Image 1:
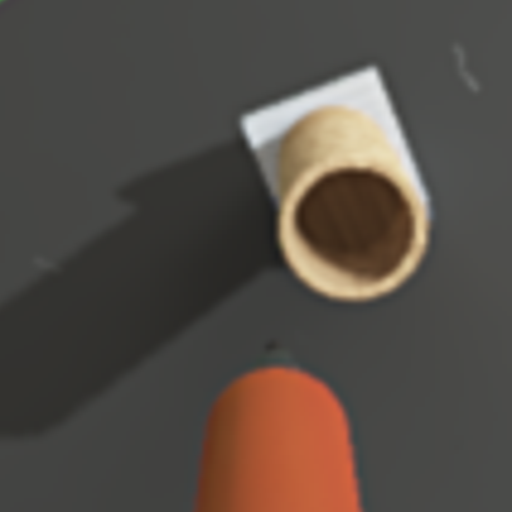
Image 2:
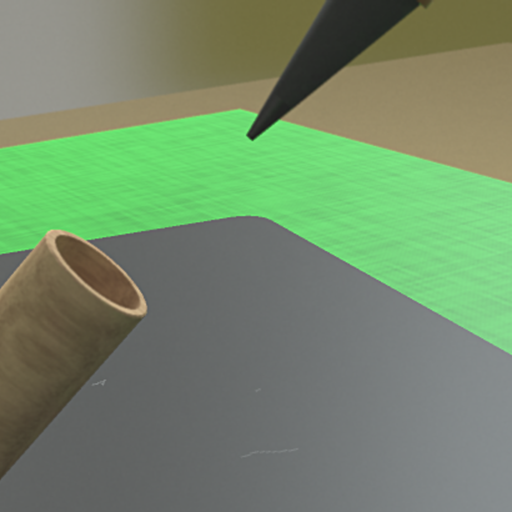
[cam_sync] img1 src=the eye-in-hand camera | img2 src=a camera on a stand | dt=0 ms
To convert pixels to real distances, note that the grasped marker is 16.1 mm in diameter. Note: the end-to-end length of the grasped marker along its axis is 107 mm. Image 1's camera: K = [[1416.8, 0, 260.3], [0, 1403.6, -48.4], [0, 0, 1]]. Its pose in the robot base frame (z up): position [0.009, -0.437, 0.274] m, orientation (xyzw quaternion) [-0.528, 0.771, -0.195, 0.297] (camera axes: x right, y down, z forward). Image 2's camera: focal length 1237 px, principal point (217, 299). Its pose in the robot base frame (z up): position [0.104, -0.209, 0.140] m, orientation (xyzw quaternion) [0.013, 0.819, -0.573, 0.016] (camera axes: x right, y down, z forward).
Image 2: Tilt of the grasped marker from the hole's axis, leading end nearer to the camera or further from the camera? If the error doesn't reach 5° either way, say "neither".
neither
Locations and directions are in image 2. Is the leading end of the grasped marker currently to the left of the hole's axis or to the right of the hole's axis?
right
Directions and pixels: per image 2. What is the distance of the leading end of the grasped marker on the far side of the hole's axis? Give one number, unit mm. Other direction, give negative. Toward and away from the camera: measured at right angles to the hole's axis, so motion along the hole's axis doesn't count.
-14.5
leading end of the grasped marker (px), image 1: (275, 346)
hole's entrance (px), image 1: (353, 227)
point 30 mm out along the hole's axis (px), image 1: (365, 271)
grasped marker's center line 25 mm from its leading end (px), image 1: (275, 408)
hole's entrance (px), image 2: (98, 271)
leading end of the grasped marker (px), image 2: (249, 138)
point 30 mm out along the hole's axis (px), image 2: (199, 153)
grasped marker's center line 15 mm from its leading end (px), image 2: (307, 70)
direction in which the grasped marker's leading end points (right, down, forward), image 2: [-0.64, 0.72, 0.26]
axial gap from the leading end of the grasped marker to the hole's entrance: 40.4 mm
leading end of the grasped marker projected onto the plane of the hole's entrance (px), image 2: (102, 307)
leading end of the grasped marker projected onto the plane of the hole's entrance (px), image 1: (274, 274)
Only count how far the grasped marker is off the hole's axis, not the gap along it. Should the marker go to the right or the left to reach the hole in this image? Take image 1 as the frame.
The right
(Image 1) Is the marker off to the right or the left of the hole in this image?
The left
